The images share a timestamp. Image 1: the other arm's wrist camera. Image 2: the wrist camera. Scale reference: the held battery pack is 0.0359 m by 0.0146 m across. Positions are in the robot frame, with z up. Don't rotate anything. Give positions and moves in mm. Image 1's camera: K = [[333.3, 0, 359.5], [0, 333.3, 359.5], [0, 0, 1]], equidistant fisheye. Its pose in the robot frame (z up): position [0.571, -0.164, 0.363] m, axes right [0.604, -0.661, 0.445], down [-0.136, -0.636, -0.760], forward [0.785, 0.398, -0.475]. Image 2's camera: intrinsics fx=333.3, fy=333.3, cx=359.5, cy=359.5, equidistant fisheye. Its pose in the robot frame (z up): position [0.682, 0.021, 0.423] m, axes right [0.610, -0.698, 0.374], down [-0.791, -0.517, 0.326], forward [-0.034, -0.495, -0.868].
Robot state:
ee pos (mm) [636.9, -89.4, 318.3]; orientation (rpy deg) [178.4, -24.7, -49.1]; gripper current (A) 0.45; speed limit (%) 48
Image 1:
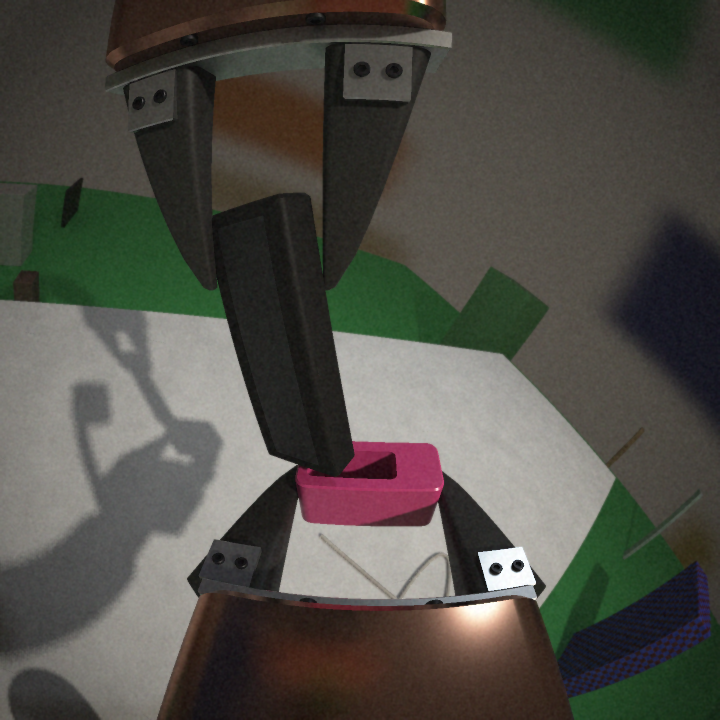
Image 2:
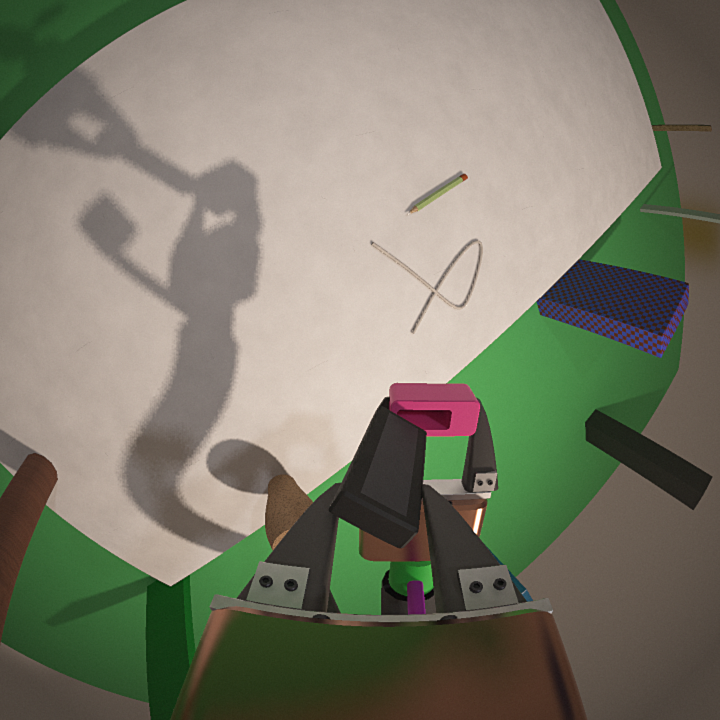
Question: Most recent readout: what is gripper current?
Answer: 0.45 A
